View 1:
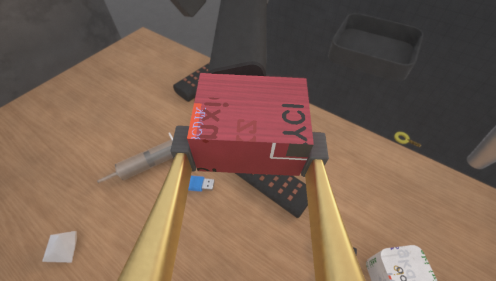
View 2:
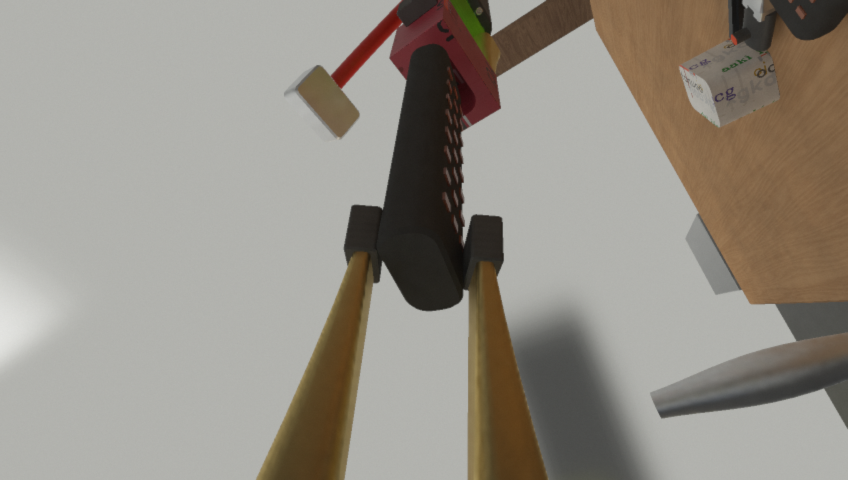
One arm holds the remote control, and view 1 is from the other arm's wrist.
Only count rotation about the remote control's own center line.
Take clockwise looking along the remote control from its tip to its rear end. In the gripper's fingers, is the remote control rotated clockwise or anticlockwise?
clockwise
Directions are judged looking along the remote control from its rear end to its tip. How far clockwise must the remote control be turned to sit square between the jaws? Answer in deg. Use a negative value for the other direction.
21.5
